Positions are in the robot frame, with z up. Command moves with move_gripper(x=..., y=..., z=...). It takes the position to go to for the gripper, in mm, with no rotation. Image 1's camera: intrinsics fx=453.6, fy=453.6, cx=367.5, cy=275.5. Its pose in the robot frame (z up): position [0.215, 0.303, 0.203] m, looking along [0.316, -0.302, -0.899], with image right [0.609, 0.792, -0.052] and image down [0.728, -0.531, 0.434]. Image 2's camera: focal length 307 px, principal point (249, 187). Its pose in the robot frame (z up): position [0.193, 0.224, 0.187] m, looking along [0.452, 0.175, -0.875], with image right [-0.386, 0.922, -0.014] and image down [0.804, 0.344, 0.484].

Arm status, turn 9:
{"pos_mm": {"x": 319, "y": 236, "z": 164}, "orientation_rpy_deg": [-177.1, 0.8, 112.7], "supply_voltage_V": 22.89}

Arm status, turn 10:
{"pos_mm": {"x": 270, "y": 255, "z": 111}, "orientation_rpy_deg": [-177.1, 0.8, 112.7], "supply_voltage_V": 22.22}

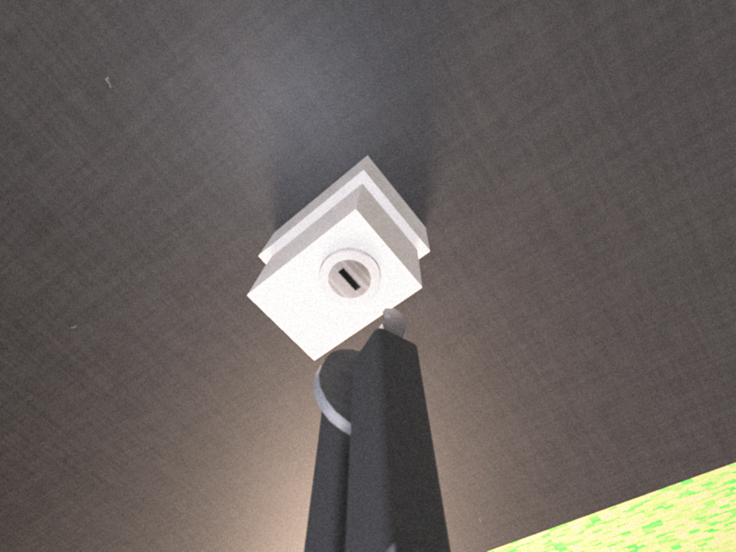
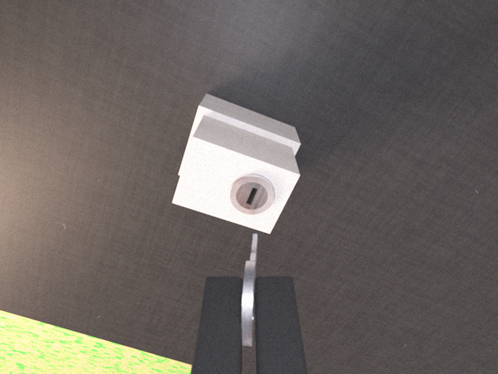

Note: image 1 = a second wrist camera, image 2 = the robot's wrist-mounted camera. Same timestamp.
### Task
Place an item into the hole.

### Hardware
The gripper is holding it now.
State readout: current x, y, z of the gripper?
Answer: {"x": 270, "y": 255, "z": 111}
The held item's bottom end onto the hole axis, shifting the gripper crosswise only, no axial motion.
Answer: move_gripper(x=255, y=247, z=111)
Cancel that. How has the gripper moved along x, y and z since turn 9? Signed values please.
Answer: {"x": -49, "y": 19, "z": -53}
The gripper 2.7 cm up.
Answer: move_gripper(x=270, y=255, z=138)
